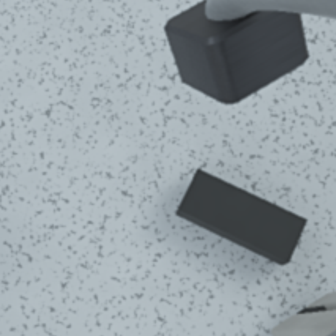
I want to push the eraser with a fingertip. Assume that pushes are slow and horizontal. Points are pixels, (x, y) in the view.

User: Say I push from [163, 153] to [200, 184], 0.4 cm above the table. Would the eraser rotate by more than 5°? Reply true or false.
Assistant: false
